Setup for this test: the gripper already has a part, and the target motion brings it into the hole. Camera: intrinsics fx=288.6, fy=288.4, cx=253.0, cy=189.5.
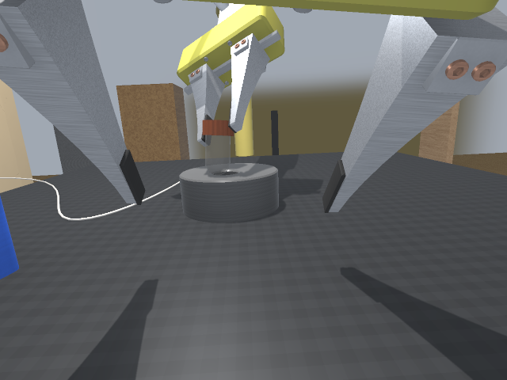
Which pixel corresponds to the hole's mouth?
[225, 172]

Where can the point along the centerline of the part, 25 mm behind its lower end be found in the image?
[217, 148]

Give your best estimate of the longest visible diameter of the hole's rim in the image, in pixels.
26

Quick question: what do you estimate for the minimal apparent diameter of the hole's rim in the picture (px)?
5

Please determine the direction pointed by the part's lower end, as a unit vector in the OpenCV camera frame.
[-0.04, 0.98, 0.17]

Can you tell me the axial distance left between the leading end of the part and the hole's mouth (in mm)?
0

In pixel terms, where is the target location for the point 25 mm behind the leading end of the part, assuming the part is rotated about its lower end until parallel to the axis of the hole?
[215, 149]

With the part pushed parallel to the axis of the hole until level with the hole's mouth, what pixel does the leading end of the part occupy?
[217, 175]

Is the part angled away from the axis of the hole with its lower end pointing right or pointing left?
left

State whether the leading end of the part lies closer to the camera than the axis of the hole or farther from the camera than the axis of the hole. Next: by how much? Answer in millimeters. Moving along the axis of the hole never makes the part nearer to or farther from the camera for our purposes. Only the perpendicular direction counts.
Unclear from this view: probably between 28 mm closer and 4 mm closer. I'd look again from closer, or from another side.
